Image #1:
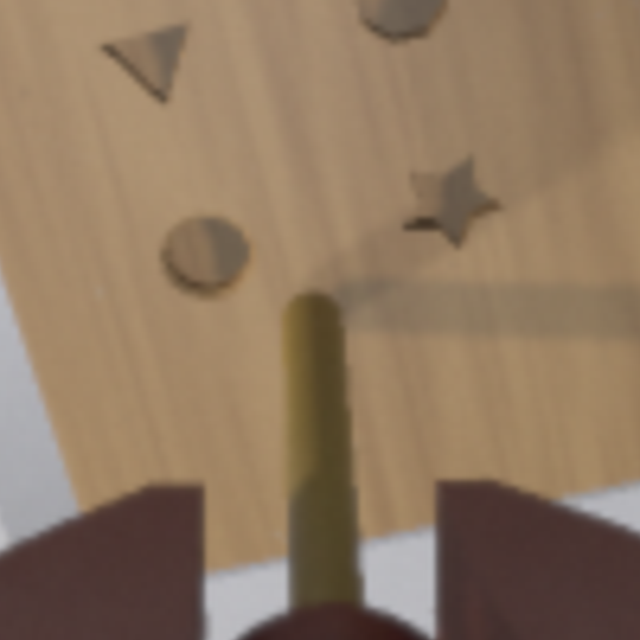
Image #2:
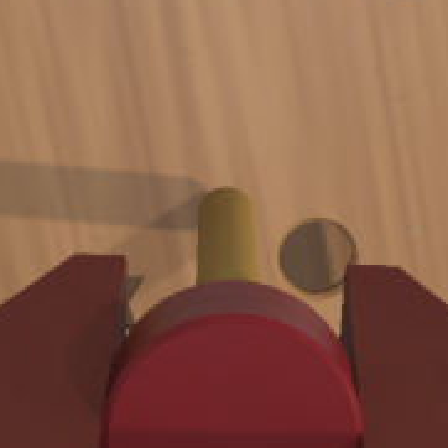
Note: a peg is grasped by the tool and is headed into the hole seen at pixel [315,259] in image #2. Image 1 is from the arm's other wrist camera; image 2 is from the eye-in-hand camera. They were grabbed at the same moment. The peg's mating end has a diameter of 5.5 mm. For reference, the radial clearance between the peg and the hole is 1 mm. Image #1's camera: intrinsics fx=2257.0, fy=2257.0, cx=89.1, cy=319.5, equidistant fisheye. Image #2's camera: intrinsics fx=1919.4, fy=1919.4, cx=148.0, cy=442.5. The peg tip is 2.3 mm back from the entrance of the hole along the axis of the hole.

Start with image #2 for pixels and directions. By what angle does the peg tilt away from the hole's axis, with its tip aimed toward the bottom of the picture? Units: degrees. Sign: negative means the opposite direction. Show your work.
Tip at [226, 212]
50 mm back along its center line: [230, 356]
If it were straight, that would be at [222, 335]
The difference has a component of 21.6 px toward the bottom of the picture
At about 12.86 px/mm, that's 21.6 / 12.86 = 1.7 mm
Its tail end leans asin(1.7 / 50) = 2° that way, so its tip points toward the top of the picture
Answer: -2
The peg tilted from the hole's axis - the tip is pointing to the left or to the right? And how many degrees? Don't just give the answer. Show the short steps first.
Tip at [226, 212]
50 mm back along its center line: [230, 356]
If it were straight, that would be at [222, 335]
The difference has a component of 8.1 px to the right
At about 13.28 px/mm, that's 8.1 / 13.28 = 0.6 mm
Its tail end leans asin(0.6 / 50) = 1° that way, so its tip points to the left
Answer: 1 deg left
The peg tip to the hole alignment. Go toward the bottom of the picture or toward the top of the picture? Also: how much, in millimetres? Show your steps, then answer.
Tip at [226, 212], hole at [315, 259]
Gap along the axis ≈ 2.3 mm
Pushed straight in, it lands at [226, 208]
Its miss has a component of 50.2 px toward the top of the picture
Scale that way ≈ 9.72 px/mm
Offset = 50.2 / 9.72 = 5.2 mm
Answer: 5.2 mm down
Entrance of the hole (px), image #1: [209, 257]
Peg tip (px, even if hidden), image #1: [312, 315]
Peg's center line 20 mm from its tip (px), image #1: [318, 421]
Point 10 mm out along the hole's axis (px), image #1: [208, 308]
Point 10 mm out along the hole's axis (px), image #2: [319, 280]
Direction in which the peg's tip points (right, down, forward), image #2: [0.03, -0.33, 0.94]
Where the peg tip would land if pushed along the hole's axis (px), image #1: [311, 303]
